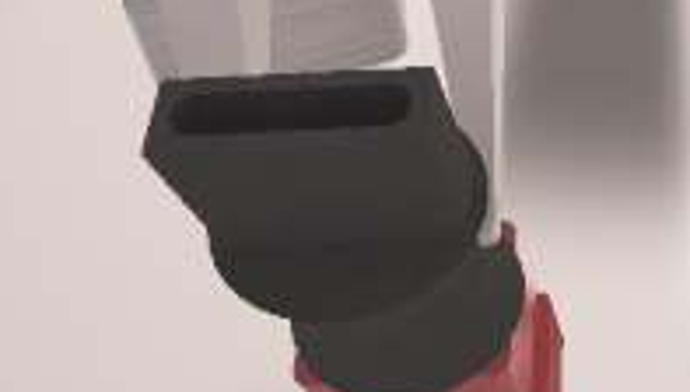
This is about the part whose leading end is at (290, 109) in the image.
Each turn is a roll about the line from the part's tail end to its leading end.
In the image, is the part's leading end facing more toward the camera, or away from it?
Toward
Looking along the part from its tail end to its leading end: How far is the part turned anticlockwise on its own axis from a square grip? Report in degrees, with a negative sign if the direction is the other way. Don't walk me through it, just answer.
14
